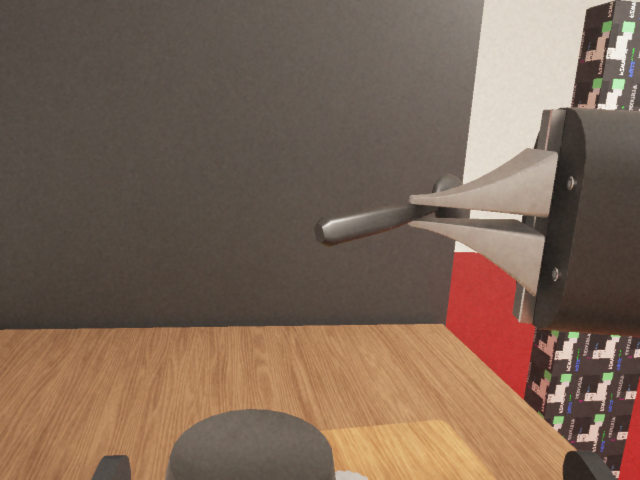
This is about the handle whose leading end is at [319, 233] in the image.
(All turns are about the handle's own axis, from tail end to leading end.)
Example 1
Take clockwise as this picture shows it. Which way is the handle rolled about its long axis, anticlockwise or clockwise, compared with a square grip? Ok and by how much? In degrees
19° anticlockwise
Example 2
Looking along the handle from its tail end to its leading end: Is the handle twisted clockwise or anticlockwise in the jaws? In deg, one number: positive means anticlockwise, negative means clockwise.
-19
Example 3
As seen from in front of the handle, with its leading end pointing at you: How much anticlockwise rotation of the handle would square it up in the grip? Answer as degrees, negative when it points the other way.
-19
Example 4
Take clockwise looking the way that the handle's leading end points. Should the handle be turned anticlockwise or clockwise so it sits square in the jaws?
Anticlockwise
